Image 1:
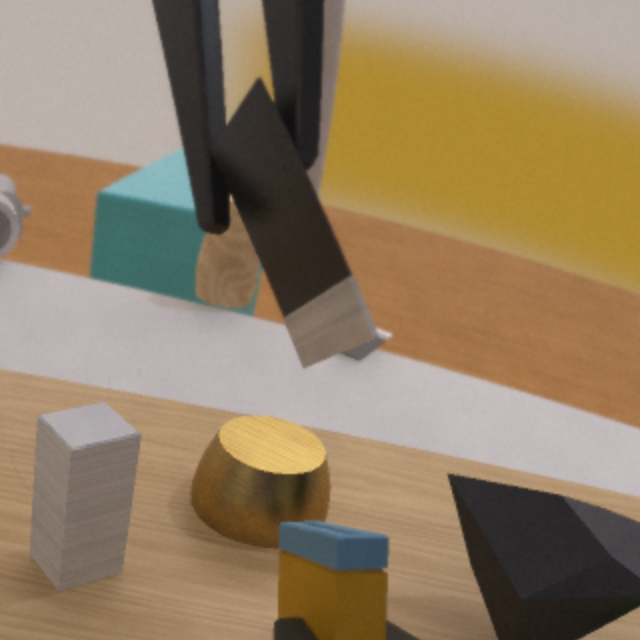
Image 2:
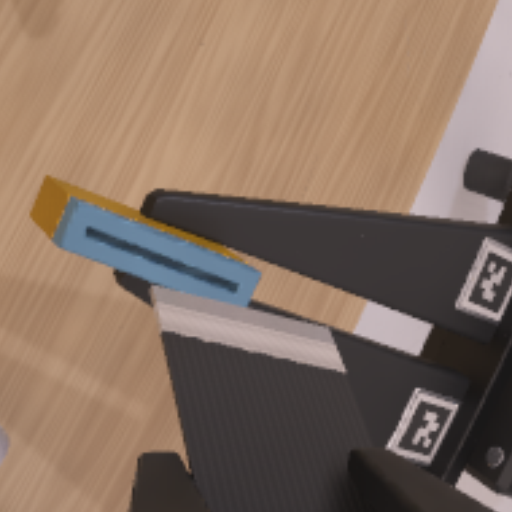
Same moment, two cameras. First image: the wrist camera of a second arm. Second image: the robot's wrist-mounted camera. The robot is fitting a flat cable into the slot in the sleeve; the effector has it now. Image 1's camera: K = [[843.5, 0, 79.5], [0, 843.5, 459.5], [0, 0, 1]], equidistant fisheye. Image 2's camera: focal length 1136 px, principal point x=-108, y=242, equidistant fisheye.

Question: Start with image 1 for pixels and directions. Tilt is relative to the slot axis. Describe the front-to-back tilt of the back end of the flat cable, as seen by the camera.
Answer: Leaning toward the camera

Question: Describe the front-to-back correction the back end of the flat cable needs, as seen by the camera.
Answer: Leaning away from the camera

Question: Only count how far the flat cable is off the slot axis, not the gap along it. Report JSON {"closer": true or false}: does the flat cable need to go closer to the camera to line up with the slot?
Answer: {"closer": false}

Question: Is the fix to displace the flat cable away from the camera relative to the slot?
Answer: Yes

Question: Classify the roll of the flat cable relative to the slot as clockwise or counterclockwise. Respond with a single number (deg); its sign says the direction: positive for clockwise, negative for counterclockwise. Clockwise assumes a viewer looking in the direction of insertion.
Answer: -7.1

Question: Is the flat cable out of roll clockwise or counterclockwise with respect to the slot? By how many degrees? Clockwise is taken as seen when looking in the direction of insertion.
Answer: Counterclockwise, 7.1°

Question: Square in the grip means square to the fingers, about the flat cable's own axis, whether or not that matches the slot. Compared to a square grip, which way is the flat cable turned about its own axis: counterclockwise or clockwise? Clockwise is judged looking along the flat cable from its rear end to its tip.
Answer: Clockwise

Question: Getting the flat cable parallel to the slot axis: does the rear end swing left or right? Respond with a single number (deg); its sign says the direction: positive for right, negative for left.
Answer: 20.5

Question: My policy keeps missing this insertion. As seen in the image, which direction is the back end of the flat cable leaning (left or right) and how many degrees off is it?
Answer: Left, 20.5 degrees
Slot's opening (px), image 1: x=327, y=527
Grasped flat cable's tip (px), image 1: x=337, y=354
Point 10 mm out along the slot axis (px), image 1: x=328, y=468
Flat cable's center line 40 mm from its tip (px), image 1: x=245, y=141
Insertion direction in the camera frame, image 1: [0.00, 1.00, -0.01]
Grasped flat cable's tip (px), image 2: x=242, y=309
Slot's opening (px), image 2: x=164, y=261
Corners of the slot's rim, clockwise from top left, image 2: x=88, y=227, x=239, y=285, x=235, y=293, x=84, y=236
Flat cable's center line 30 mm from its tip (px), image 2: x=287, y=457
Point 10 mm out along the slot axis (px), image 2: x=184, y=278
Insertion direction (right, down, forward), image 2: [-0.10, -0.25, 0.96]
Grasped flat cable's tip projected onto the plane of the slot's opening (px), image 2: x=176, y=257
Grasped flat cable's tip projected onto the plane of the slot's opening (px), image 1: x=339, y=528
